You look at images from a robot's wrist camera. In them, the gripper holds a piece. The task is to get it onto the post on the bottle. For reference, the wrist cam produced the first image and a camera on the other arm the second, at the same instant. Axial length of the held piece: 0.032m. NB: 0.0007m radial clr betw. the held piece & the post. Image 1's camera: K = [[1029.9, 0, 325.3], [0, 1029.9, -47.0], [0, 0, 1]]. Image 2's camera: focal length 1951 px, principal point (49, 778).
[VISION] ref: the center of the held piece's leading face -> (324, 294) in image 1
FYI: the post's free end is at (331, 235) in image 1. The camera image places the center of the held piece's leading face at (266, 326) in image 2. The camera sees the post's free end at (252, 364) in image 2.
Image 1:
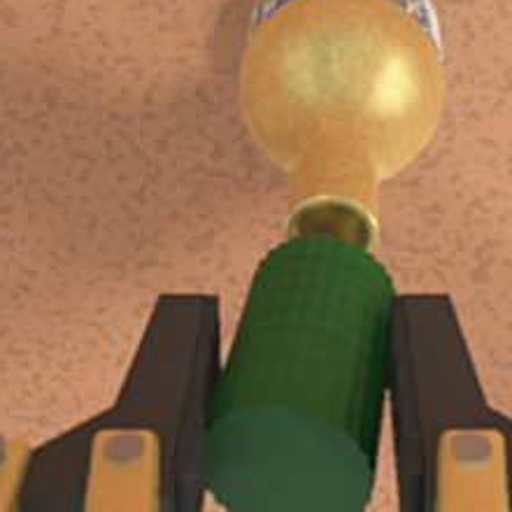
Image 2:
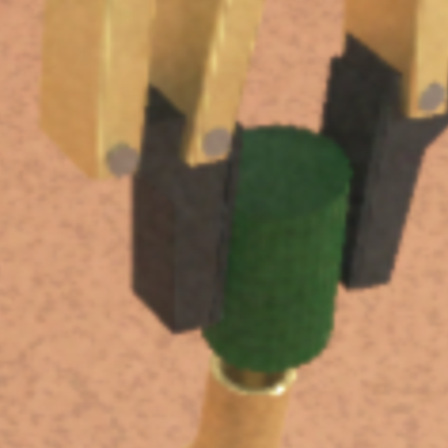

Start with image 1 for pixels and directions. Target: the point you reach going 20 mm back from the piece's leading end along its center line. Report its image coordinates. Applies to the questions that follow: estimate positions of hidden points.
(301, 398)
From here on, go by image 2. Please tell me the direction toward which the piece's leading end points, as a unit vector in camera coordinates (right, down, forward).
[0.04, 0.56, 0.83]
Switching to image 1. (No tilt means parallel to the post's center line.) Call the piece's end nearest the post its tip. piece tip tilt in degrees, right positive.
6
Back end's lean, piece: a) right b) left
b
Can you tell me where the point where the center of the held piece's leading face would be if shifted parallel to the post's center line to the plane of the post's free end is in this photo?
(327, 248)
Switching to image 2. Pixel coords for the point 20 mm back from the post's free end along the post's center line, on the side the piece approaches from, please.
(270, 270)
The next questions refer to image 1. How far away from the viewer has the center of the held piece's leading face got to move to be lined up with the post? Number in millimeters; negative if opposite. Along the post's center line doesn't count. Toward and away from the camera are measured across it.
-2.5
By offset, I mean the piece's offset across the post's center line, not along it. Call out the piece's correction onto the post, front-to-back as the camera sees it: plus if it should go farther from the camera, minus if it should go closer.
-2.5 mm
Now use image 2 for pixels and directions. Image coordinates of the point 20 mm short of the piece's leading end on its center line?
(273, 230)
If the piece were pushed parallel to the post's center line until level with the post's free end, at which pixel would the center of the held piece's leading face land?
(256, 374)
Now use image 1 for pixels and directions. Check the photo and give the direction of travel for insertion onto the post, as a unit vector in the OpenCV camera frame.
[0.05, -0.39, 0.92]
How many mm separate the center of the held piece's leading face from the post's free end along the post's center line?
10.6 mm
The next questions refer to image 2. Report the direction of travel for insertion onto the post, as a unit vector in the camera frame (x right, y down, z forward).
[-0.06, 0.58, 0.81]
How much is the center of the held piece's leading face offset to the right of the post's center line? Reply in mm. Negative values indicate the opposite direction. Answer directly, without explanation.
1.0
